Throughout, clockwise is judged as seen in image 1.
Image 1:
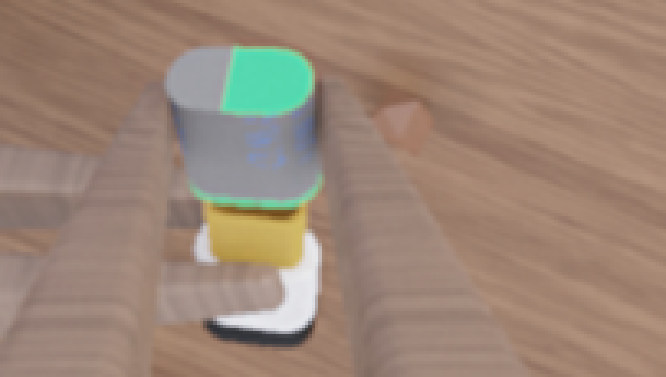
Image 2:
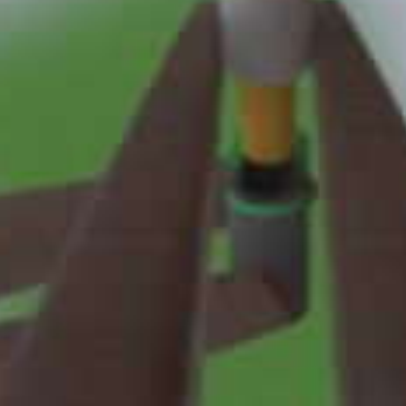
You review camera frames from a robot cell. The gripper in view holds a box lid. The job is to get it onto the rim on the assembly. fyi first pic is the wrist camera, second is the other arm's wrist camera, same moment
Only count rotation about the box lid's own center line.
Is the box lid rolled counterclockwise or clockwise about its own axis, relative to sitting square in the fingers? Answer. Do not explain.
Clockwise
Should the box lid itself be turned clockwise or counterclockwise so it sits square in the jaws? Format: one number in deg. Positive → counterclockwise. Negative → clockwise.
10
